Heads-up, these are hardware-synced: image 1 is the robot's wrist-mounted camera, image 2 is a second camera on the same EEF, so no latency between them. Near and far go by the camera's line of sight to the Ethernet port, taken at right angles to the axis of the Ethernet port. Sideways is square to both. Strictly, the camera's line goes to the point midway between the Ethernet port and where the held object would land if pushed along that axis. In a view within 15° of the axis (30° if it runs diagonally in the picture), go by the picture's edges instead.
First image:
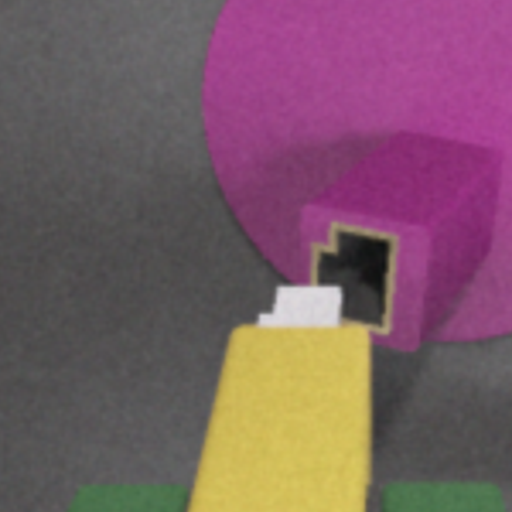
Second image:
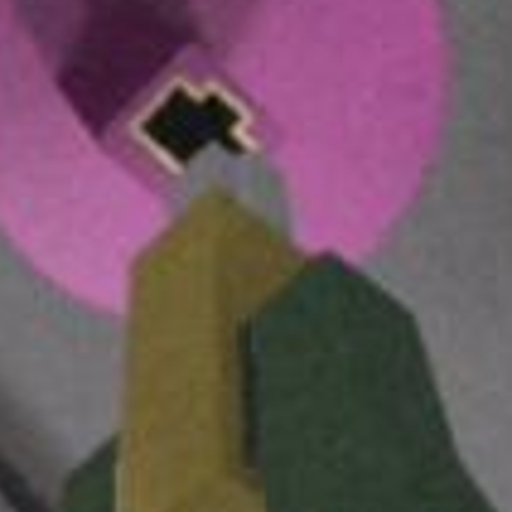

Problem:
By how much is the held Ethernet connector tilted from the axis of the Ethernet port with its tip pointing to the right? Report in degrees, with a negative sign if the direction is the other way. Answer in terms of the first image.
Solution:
-16
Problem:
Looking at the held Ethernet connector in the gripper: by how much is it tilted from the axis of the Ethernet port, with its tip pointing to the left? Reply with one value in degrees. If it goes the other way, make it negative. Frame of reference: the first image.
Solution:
16
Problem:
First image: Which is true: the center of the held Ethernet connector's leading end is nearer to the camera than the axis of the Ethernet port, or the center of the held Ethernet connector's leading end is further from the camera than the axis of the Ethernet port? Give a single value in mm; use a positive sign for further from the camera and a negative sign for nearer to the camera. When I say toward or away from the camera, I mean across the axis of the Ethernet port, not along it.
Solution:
-1
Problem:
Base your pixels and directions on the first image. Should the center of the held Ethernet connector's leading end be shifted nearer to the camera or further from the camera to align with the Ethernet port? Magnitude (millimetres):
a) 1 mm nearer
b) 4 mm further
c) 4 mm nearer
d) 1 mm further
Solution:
d
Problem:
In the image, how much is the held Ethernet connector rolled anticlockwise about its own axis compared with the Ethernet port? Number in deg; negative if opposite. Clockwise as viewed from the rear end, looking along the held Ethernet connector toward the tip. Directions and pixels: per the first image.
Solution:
5
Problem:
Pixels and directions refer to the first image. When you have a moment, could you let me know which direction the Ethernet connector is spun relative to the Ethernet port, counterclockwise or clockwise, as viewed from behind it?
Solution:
Counterclockwise
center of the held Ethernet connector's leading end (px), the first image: x=311, y=332
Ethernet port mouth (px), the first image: x=360, y=278
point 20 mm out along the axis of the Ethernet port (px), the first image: x=293, y=350
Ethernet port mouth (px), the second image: x=194, y=138
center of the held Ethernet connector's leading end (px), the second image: x=232, y=190
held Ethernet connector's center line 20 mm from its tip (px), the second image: x=235, y=299
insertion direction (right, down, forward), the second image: [-0.25, -0.45, 0.86]
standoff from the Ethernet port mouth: 17 mm
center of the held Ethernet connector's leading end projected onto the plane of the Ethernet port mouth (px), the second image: x=195, y=149
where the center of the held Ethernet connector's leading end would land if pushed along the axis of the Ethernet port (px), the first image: x=367, y=273
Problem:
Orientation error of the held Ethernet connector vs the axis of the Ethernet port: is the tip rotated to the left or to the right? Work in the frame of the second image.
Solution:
right
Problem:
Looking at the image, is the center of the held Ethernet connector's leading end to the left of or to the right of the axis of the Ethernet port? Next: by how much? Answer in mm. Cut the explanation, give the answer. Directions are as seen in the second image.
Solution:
0 mm
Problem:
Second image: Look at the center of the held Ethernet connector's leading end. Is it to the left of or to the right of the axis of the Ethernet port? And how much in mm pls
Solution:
0 mm
